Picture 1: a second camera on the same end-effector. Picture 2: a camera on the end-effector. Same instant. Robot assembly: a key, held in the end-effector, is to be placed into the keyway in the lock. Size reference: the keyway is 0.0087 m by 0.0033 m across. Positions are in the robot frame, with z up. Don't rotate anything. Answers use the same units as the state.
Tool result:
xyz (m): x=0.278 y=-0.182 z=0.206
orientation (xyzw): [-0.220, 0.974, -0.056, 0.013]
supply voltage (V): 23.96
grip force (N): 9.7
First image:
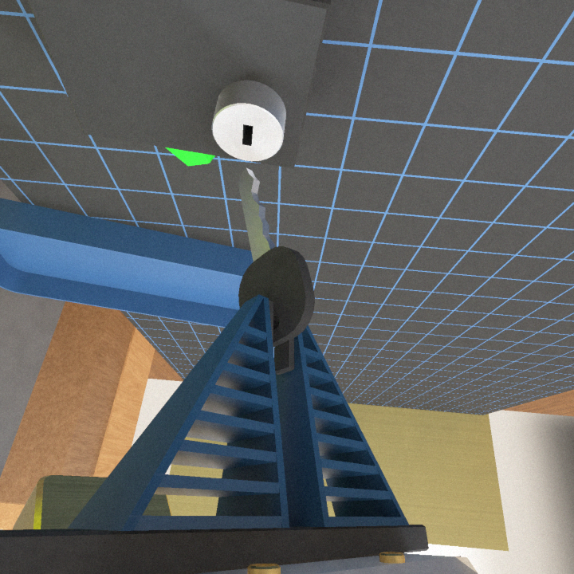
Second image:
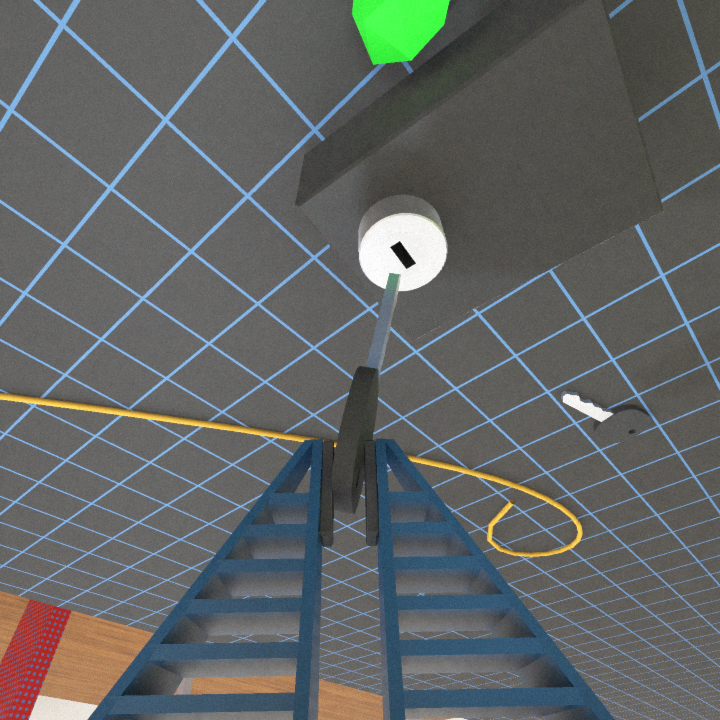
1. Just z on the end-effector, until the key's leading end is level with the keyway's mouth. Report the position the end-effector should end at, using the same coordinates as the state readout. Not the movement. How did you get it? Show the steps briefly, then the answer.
Now at x=0.278 y=-0.182 z=0.206
Move by x=0.000 y=0.000 z=-0.013
x: 0.278 + 0.000 = 0.278
y: -0.182 + 0.000 = -0.182
z: 0.206 - 0.013 = 0.193
=> x=0.278 y=-0.182 z=0.193
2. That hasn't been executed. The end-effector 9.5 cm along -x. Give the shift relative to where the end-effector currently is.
x=-0.095 y=0.000 z=0.000
